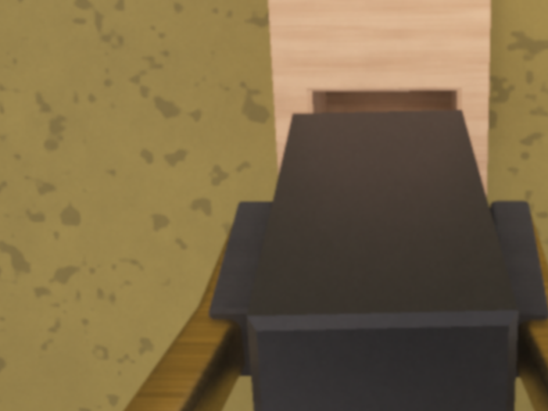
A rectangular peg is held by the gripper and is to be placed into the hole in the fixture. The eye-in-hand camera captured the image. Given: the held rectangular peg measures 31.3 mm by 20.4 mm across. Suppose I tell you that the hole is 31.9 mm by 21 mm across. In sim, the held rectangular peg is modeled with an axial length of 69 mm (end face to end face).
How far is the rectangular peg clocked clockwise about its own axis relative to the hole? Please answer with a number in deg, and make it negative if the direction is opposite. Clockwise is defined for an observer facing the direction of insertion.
0
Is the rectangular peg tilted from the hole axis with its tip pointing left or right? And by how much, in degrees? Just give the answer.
Left, 3°
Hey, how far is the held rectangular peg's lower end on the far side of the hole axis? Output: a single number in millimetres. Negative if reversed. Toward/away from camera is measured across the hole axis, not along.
-7.1
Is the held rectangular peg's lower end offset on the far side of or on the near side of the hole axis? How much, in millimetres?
Near side, 7.1 mm
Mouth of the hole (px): [385, 137]
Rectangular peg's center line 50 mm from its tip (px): [381, 305]
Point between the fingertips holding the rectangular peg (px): [383, 231]
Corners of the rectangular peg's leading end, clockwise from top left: [299, 117], [455, 113], [454, 201], [304, 205]
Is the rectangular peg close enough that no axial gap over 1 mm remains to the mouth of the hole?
No
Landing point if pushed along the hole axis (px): [383, 106]
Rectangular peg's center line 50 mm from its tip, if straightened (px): [365, 305]
